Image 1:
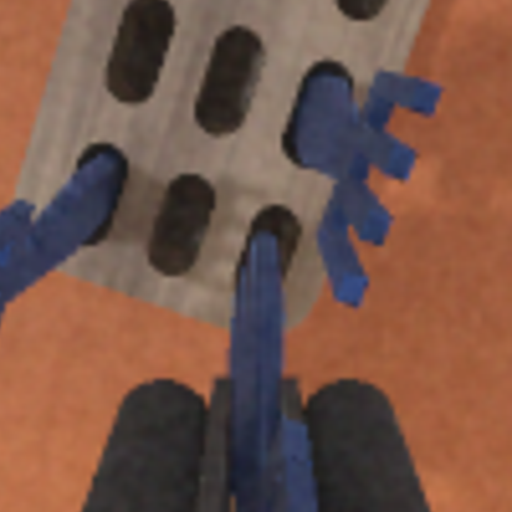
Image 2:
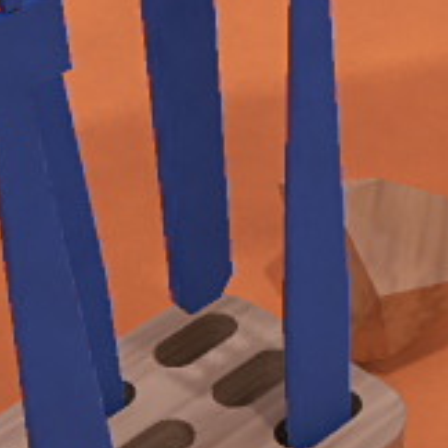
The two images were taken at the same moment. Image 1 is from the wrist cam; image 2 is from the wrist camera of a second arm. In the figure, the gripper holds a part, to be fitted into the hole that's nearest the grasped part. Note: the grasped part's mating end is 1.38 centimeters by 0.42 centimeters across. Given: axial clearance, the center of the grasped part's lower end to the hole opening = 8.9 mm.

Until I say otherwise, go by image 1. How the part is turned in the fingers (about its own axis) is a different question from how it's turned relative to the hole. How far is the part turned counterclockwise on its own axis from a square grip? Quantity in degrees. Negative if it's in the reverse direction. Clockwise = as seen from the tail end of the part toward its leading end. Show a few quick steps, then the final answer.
Across its leading end, its midline runs from x=248, y=266 to x=262, y=271
Square in the fingers, that would run from x=248, y=268 to x=263, y=268
So it's rolled about 20° clockwise
Final answer: -20
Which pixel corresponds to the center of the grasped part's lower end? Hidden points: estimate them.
x=255, y=268
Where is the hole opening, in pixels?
x=266, y=256
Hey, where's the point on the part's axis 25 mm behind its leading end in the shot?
x=255, y=296
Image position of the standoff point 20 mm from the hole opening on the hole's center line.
x=267, y=275
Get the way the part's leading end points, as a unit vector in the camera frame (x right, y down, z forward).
[0.00, -0.31, 0.95]
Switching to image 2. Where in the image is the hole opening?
x=195, y=339
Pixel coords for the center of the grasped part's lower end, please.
x=203, y=302
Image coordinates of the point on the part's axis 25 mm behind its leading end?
x=193, y=186
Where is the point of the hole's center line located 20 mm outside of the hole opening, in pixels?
x=187, y=252
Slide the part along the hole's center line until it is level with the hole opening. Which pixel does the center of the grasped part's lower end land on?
x=206, y=340
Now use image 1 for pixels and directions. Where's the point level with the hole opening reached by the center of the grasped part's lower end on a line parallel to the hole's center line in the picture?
x=255, y=260
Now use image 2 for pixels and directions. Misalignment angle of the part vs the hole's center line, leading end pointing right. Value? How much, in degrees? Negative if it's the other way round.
0
